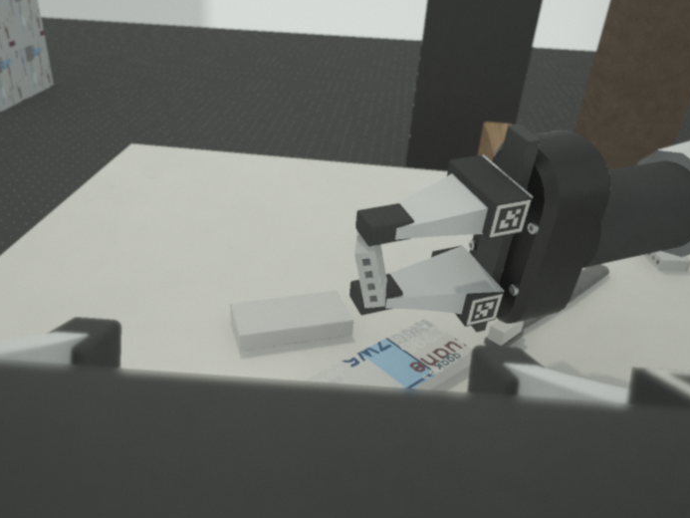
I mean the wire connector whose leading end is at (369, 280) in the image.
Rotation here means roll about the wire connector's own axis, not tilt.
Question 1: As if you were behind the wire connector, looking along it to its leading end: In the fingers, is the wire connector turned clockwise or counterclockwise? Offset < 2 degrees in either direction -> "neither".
Clockwise

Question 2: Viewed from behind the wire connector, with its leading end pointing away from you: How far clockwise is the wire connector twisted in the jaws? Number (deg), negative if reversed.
14.3

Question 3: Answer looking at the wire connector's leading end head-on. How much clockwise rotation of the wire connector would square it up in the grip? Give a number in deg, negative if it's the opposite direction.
14.3

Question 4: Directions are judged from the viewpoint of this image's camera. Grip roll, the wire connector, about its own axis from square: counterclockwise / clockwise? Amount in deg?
14.3 degrees counterclockwise
